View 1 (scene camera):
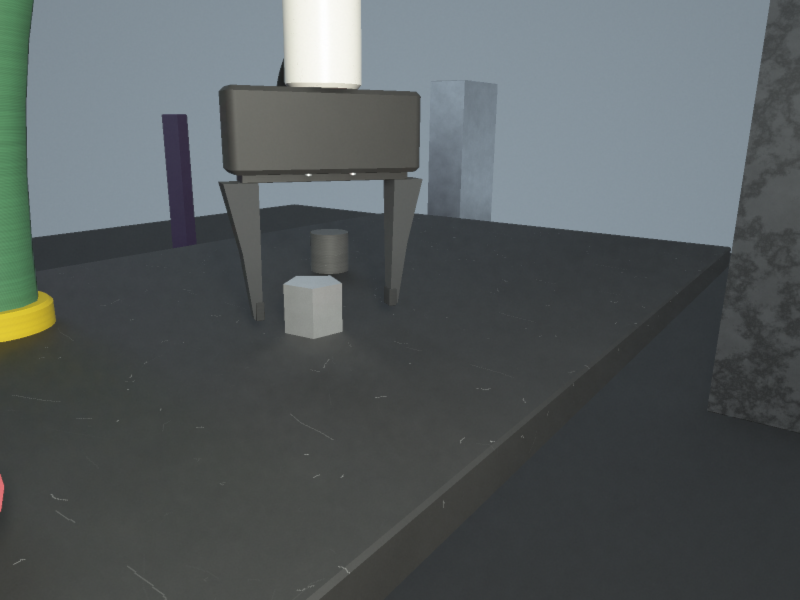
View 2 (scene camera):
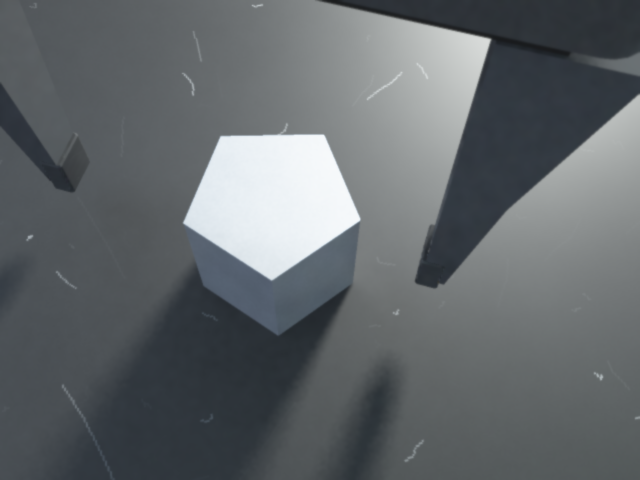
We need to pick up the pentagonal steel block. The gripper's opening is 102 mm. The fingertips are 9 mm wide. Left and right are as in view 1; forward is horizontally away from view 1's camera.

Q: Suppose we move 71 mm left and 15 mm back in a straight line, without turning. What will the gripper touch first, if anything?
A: The pentagonal steel block
